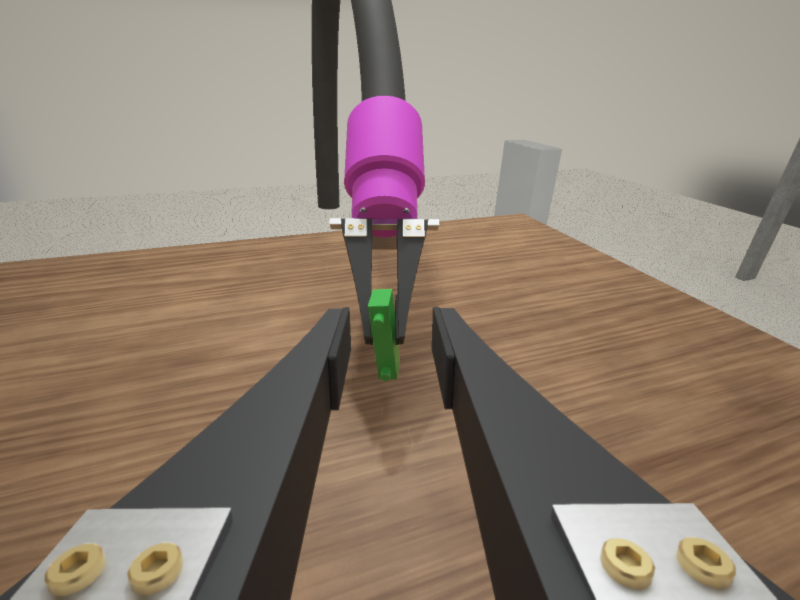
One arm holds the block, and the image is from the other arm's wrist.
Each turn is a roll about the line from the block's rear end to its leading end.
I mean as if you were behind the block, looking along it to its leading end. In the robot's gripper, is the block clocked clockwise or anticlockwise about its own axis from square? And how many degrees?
7° clockwise
